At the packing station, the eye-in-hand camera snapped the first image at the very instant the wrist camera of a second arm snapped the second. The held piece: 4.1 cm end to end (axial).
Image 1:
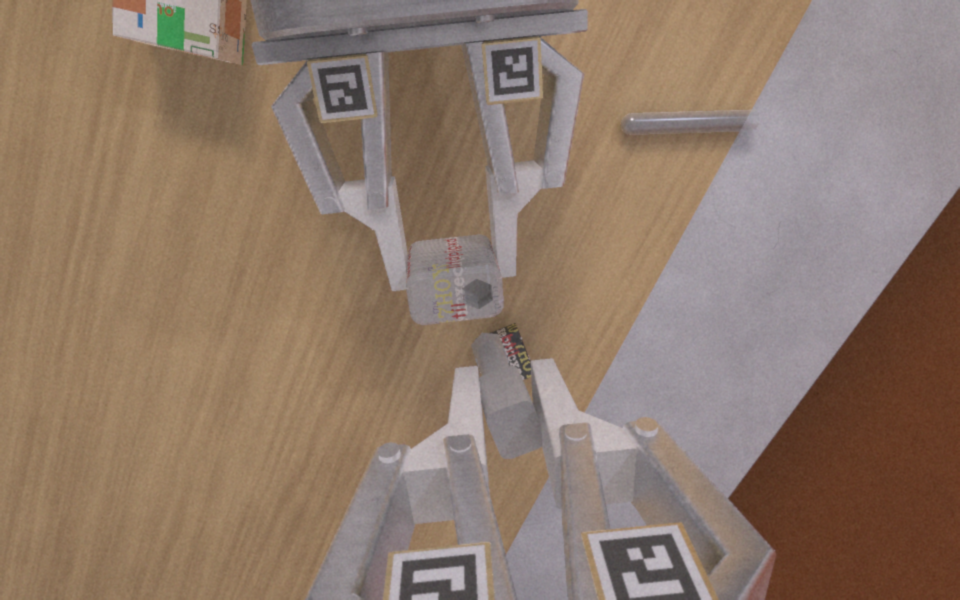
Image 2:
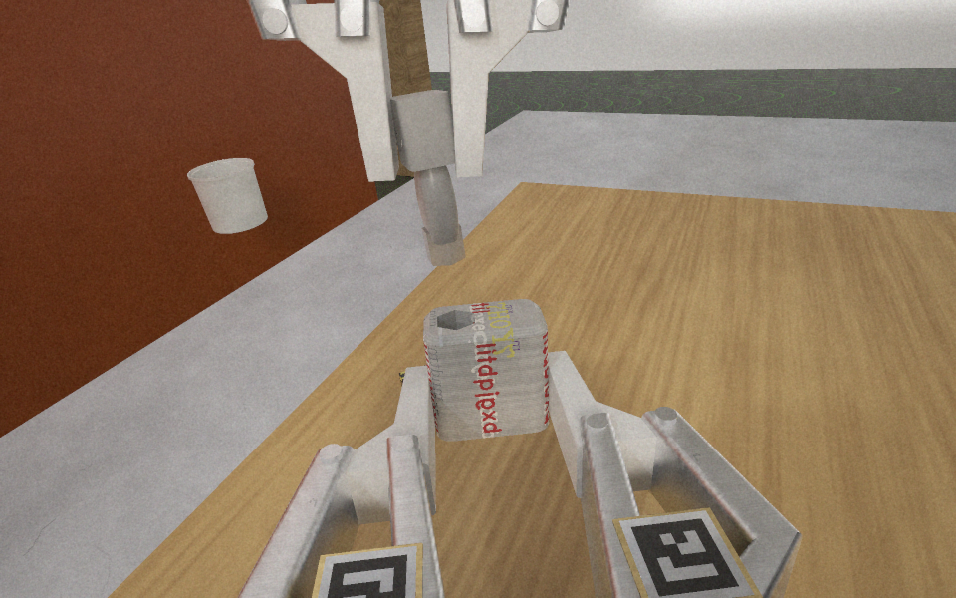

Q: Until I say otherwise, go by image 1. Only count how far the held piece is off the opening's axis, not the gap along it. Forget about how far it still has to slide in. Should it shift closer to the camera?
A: Yes

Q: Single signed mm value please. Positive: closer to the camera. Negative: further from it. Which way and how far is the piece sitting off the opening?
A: -12.5

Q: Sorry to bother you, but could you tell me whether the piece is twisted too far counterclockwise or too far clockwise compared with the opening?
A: Counterclockwise

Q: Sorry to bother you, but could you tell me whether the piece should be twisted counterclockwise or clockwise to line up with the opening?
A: Clockwise

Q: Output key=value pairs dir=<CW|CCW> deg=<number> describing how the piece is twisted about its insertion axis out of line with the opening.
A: dir=CCW deg=14

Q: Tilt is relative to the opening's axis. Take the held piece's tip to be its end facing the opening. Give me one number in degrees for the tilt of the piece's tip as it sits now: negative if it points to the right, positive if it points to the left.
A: +4°

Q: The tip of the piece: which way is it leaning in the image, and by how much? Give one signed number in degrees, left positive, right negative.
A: 4°

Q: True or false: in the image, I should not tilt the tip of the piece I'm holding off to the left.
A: True
